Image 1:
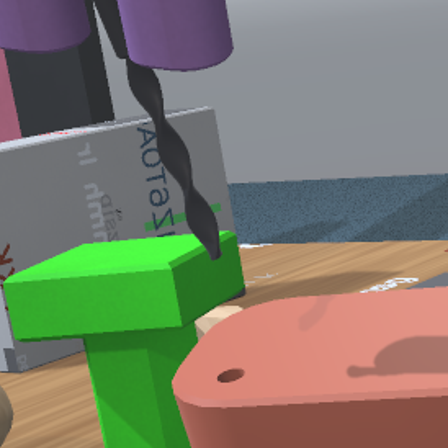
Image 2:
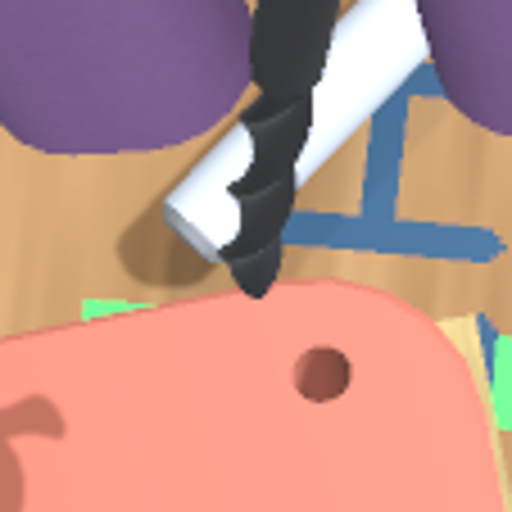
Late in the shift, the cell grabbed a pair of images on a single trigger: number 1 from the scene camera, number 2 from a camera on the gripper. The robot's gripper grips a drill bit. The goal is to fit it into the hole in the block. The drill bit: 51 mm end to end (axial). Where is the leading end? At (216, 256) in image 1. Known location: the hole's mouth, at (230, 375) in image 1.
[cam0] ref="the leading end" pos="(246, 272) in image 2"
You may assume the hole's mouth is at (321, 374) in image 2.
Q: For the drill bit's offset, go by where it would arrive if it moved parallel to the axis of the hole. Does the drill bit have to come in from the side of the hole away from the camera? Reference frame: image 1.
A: No
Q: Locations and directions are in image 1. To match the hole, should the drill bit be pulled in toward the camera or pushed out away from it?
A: Pushed out
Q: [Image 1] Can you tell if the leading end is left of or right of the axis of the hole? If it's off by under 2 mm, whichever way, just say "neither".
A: right
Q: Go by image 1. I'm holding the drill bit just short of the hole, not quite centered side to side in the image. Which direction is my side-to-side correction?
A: Leftward.
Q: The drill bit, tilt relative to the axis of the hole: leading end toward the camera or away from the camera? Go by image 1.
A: toward
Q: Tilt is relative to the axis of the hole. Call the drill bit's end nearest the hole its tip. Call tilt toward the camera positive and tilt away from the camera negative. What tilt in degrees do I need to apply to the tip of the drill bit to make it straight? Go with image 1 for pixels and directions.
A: -7.6°
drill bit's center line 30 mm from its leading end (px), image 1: (125, 38)
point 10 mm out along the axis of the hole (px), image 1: (211, 311)
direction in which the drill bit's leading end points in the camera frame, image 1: [0.30, 0.87, 0.39]
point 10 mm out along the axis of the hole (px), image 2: (310, 317)
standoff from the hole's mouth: 18.2 mm
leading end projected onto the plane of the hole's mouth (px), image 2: (274, 381)
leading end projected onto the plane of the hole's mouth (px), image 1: (251, 374)
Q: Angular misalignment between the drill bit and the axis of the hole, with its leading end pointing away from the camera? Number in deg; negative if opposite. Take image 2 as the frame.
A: 4.3
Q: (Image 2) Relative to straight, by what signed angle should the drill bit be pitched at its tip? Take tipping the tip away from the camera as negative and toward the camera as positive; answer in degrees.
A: +4.3°
